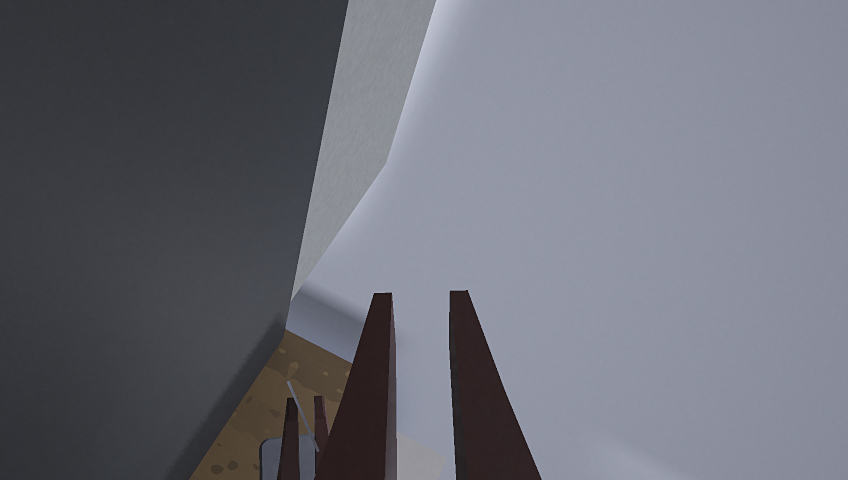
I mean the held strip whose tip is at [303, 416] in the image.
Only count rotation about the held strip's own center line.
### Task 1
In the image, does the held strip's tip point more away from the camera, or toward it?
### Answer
toward

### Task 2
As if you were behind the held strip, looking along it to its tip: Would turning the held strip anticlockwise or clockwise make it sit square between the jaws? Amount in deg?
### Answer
anticlockwise, 22°

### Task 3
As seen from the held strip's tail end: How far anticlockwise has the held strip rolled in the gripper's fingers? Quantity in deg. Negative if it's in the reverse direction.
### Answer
-22

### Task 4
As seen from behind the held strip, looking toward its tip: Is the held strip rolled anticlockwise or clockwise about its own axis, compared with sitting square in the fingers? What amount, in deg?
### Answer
clockwise, 22°

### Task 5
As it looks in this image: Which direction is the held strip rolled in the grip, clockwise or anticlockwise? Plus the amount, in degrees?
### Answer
anticlockwise, 22°
